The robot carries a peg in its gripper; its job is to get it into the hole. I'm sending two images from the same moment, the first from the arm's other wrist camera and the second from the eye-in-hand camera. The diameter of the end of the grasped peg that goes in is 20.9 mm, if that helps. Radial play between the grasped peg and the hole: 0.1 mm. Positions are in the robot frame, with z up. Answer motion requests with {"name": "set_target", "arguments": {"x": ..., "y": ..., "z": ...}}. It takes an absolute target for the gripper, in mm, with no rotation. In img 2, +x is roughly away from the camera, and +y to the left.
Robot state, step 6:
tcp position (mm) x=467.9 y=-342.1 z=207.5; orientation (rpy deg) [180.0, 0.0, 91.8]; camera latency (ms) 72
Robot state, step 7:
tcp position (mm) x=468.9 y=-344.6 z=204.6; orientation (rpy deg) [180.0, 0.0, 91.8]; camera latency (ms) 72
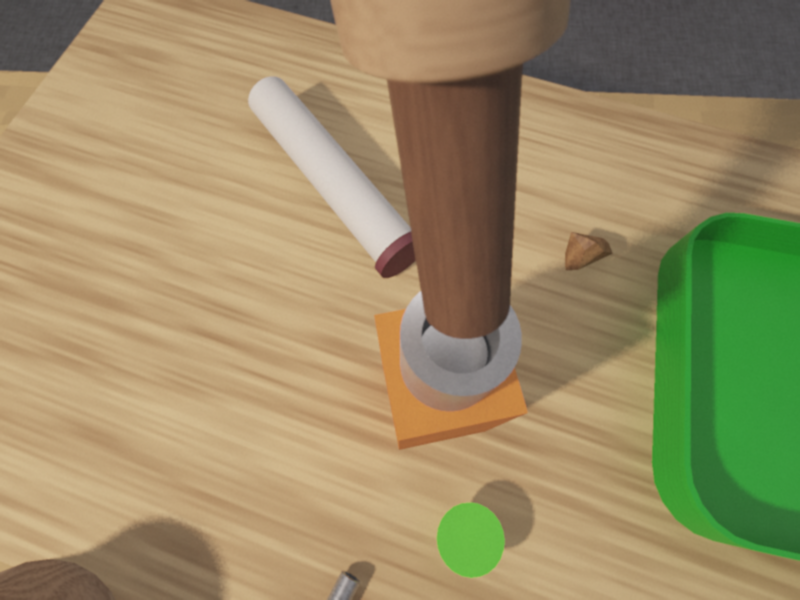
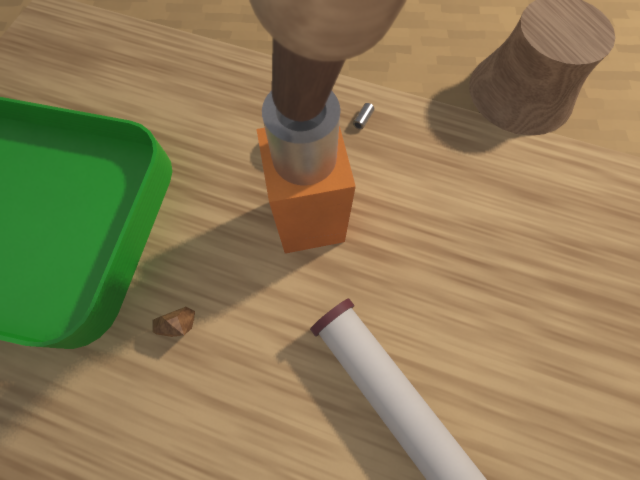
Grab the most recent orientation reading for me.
[180.0, 0.0, 91.8]

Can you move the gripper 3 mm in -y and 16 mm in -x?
{"name": "set_target", "arguments": {"x": 452.9, "y": -347.6, "z": 204.6}}

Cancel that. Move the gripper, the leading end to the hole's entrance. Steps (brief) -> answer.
Now at x=468.9 y=-344.6 z=204.6
Move by x=3.8 y=0.3 z=-14.0
x: 468.9 + 3.8 = 472.7
y: -344.6 + 0.3 = -344.3
z: 204.6 - 14.0 = 190.6
So: {"name": "set_target", "arguments": {"x": 472.7, "y": -344.3, "z": 190.6}}

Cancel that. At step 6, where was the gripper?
x=467.9 y=-342.1 z=207.5
